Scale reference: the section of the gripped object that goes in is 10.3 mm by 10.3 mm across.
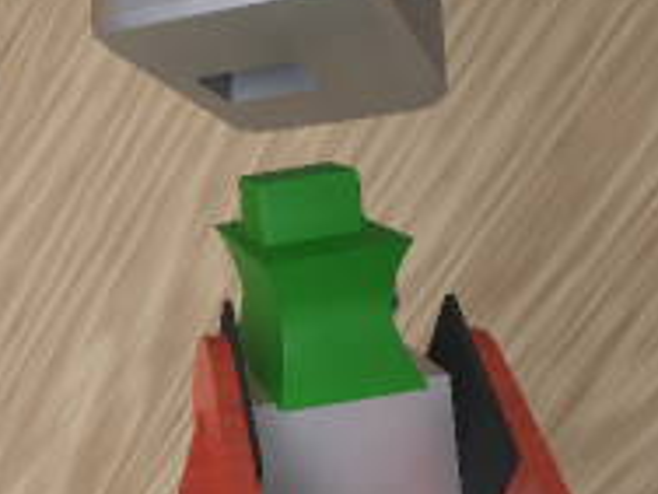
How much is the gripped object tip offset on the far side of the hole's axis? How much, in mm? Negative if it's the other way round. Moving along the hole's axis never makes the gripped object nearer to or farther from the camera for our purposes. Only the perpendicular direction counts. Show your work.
Leading end at (295, 172), hole at (260, 83)
Gap along the axis ≈ 10.0 mm
Pushed straight in, it lands at (290, 77)
Its miss has a component of 3.1 px toward the camera
Scale that way ≈ 2.73 px/mm
Offset = 3.1 / 2.73 = 1.1 mm
So: -1.1

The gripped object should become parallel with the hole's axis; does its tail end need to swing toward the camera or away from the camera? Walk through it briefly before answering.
If it were straight, the gripped object would be seen about 79° from end-on
It's seen about 97° from end-on
Its tail end leans 97 - 79 = 18° away from the camera, so its leading end points toward the camera
So: Toward

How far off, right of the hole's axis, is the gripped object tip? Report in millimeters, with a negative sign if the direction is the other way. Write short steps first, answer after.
Leading end at (295, 172), hole at (260, 83)
Gap along the axis ≈ 10.0 mm
Pushed straight in, it lands at (290, 77)
Its miss has a component of 30.4 px right
Scale that way ≈ 9.83 px/mm
Offset = 30.4 / 9.83 = 3.1 mm
So: 3.1

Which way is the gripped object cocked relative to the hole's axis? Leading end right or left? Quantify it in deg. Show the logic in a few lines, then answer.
Leading end at (295, 172)
30 mm back along its center line: (328, 449)
If it were straight, that would be at (310, 471)
The difference has a component of 21.7 px right
At about 9.92 px/mm, that's 21.7 / 9.92 = 2.2 mm
Its tail end leans asin(2.2 / 30) = 4° that way, so its leading end points left
So: 4° left

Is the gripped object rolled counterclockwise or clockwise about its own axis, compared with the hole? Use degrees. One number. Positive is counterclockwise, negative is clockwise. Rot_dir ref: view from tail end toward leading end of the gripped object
-28

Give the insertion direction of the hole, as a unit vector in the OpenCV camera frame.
[-0.03, -0.99, 0.10]

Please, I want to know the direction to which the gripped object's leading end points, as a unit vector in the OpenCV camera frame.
[-0.16, -0.97, -0.19]

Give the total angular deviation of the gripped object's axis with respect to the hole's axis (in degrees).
19
